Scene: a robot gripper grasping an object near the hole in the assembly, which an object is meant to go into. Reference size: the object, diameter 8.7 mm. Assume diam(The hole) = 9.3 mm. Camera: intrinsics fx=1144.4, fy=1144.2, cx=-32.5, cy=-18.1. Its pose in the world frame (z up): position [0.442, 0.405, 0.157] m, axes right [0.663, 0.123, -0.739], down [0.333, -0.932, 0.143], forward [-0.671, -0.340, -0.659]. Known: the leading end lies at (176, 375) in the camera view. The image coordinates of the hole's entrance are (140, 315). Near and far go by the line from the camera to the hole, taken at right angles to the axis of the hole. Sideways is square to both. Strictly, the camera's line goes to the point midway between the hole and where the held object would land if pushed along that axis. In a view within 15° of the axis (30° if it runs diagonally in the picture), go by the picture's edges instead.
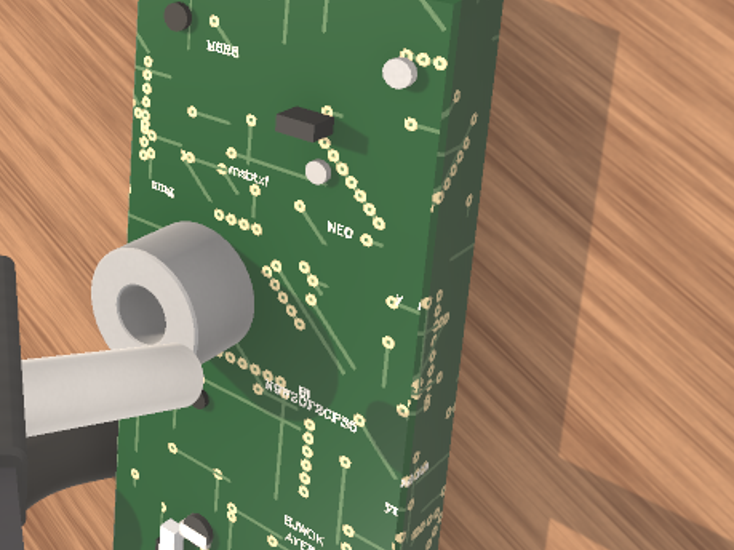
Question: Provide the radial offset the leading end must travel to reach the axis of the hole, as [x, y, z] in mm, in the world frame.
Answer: [-12.2, -0.2, 0.0]
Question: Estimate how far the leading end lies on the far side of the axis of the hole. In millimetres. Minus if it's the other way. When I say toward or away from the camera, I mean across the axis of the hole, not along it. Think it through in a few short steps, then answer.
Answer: Leading end at (176, 375), hole at (140, 315)
Gap along the axis ≈ 6.6 mm
Pushed straight in, it lands at (204, 358)
Its miss has a component of 34.8 px towards the camera
Scale that way ≈ 4.69 px/mm
Offset = 34.8 / 4.69 = 7.4 mm
Final answer: -7.4
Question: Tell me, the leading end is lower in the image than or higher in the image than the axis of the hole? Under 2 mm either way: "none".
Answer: lower
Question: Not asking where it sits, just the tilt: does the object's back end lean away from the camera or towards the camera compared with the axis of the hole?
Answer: towards
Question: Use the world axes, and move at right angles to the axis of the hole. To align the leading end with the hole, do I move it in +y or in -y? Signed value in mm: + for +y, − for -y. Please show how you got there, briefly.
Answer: Move down in the image ≈ -9.7 mm, along [0.80, -0.60, 0.00]
Move away from the camera ≈ 7.4 mm, along [-0.60, -0.80, 0.00]
y: -9.7 × -0.6 + 7.4 × -0.8 = -0.1 mm
Final answer: -0.1
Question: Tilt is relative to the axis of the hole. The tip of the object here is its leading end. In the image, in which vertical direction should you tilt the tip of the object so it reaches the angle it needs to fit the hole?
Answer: Up
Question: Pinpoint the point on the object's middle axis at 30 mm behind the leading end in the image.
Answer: (45, 394)
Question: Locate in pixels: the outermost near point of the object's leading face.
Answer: (200, 364)
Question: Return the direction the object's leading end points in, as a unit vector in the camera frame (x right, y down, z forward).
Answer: [0.67, 0.17, 0.72]
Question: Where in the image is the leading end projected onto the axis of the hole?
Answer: (112, 330)
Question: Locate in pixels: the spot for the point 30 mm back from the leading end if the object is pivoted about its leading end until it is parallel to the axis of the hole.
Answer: (28, 463)
